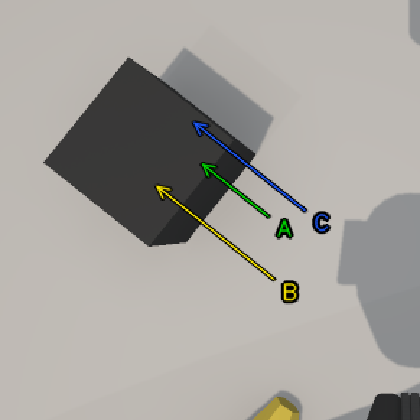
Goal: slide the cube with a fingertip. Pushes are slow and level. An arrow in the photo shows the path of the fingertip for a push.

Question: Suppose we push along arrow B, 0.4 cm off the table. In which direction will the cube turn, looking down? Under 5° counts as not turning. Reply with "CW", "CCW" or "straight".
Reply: CW
